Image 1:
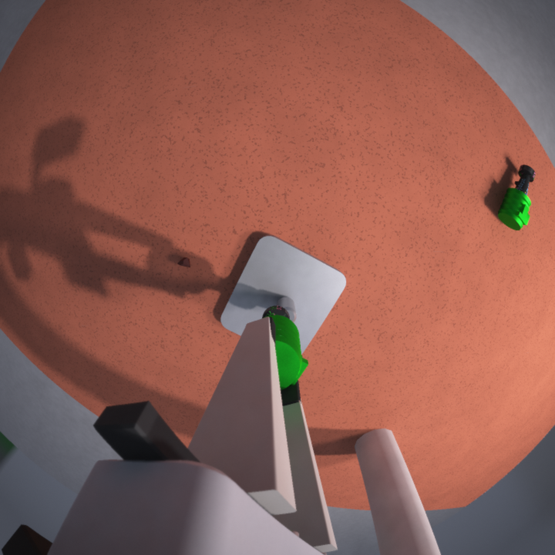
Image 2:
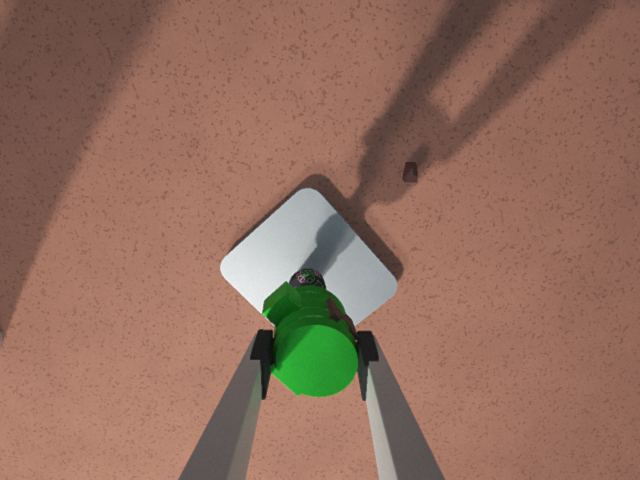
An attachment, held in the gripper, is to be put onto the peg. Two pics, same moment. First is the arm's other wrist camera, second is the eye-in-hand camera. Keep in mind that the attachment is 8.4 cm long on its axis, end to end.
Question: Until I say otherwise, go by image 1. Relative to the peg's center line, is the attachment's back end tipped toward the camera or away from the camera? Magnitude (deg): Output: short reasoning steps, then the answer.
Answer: If it were straight, the attachment would be seen about 25° from end-on
It's seen about 21° from end-on
Its back end leans 25 - 21 = 4° toward the camera, so its leading end points away from the camera
Final answer: 4° toward
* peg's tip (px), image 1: [286, 317]
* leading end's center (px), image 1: [276, 318]
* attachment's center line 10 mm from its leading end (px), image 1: [275, 322]
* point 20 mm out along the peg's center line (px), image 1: [287, 327]
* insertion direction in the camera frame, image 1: [0.00, -0.28, 0.96]
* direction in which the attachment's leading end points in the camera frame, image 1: [0.03, -0.20, 0.98]
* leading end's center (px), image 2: [306, 285]
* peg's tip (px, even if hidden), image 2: [303, 297]
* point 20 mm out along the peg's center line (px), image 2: [302, 311]
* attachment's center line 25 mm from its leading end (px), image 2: [309, 302]
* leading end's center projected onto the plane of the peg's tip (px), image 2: [306, 284]
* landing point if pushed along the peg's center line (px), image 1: [276, 318]

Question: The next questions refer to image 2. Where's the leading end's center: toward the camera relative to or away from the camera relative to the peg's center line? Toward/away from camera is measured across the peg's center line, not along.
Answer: toward

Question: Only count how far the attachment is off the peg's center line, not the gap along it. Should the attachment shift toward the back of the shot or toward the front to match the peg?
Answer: Toward the back
